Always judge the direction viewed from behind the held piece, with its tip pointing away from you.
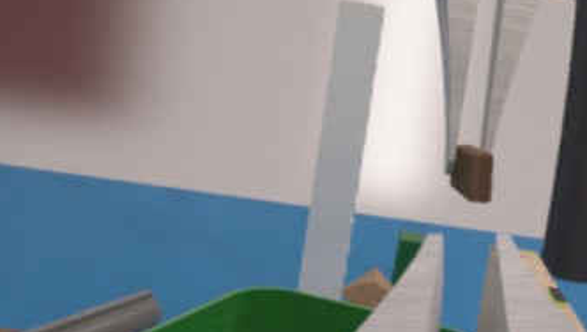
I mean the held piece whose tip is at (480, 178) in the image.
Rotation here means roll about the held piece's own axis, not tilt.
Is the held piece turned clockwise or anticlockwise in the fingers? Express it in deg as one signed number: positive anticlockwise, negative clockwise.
-8
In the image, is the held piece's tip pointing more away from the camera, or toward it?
Toward
